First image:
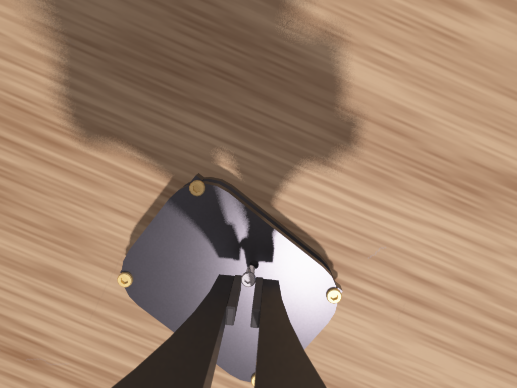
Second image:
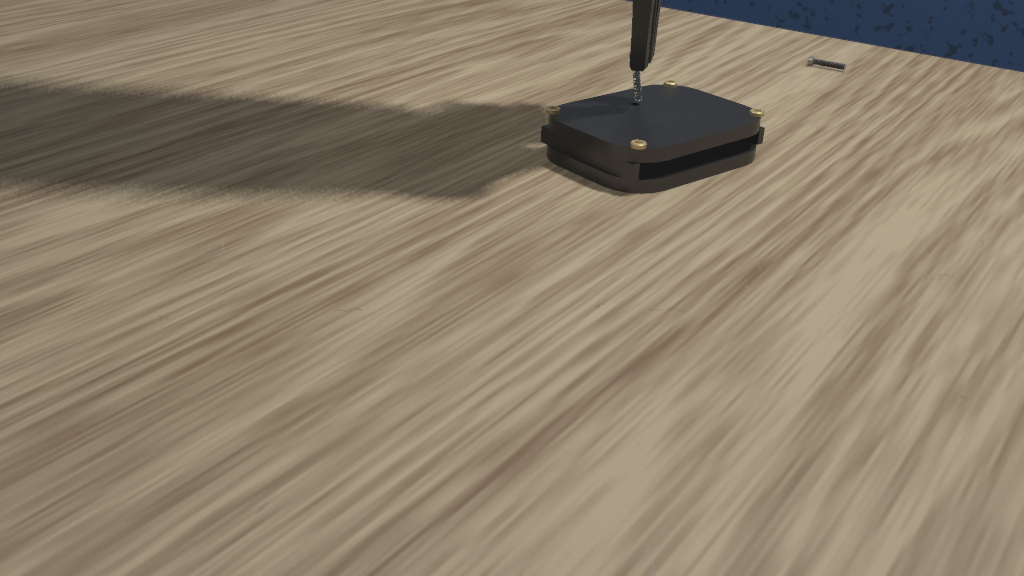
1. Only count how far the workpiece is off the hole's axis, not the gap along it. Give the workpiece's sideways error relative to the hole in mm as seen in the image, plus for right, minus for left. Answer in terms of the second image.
+1.0 mm
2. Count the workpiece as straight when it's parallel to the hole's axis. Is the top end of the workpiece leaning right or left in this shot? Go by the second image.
Left.
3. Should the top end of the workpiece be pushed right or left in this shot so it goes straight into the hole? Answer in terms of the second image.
Right.
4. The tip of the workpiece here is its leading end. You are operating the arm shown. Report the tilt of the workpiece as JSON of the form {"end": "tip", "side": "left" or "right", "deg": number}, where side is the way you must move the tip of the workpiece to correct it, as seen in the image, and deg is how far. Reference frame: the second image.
{"end": "tip", "side": "left", "deg": 9}
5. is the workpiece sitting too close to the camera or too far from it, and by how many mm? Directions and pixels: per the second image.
too close to the camera, 1.1 mm
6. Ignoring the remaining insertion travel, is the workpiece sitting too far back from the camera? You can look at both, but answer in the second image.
No.
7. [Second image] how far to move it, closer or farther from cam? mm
farther, 1.1 mm
